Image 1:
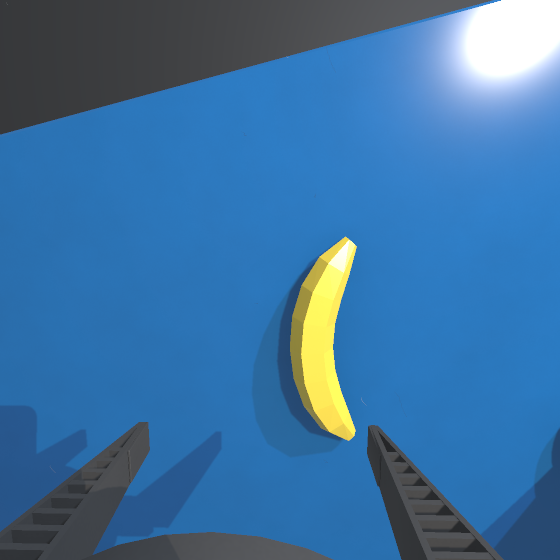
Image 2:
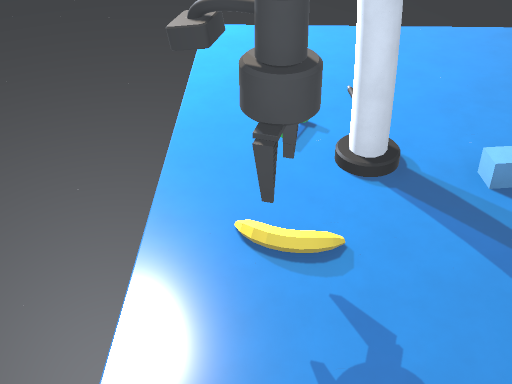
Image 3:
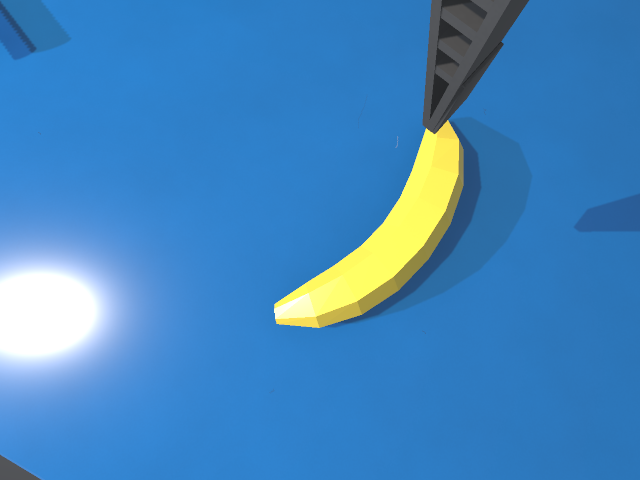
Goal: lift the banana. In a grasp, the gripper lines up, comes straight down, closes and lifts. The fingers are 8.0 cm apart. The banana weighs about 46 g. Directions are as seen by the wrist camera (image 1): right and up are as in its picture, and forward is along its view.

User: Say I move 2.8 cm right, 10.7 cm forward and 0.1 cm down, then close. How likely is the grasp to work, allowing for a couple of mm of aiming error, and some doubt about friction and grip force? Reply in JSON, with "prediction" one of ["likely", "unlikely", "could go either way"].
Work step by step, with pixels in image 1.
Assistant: Open fingertips: (248, 371) and (374, 372)
Their height above the table: 0.9 cm
Way in: clear.
The fingers overlap it by 1.4 cm from their tips.
Width at the pads: 2.8 cm
Once gripped, the pads press on it about 10° from head-on.
Weight: about 46 g
Center of mass: (320, 346), 1.8 cm horizontally from the middle of where it's gripped
The pads can hold that.
Answer: {"prediction": "likely"}
